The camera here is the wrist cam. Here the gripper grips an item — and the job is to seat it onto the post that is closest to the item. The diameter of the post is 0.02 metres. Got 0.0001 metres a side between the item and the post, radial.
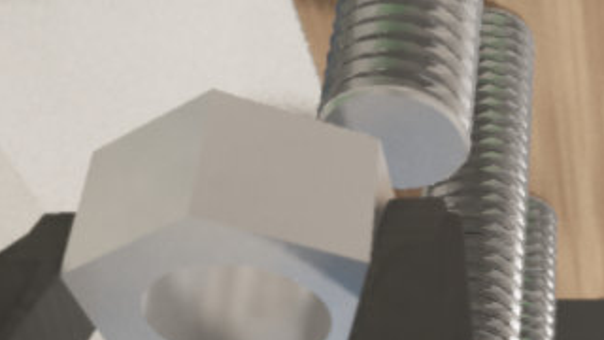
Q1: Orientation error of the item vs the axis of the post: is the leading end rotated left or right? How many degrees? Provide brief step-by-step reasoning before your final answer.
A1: Leading end at [257, 194]
10 mm back along its center line: [246, 264]
If it were straight, that would be at [242, 264]
The difference has a component of 3.8 px right
At about 9.19 px/mm, that's 3.8 / 9.19 = 0.4 mm
Its back end leans asin(0.4 / 10) = 2° that way, so its leading end points left
So: left, 2°
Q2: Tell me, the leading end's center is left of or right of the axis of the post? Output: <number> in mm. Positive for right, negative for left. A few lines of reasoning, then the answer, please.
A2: Leading end at [257, 194], post at [392, 143]
Gap along the axis ≈ 12.1 mm
Pushed straight on, it lands at [273, 117]
Its miss has a component of 121.3 px left
Scale that way ≈ 8.2 px/mm
Offset = 121.3 / 8.2 = 14.8 mm
So: -14.8
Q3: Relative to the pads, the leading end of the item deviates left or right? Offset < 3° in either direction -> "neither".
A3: neither
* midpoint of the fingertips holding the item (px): [251, 245]
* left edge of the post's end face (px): [320, 130]
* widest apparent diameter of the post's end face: 145 px
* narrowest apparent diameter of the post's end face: 92 px
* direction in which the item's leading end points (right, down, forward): [-0.03, -0.82, 0.57]
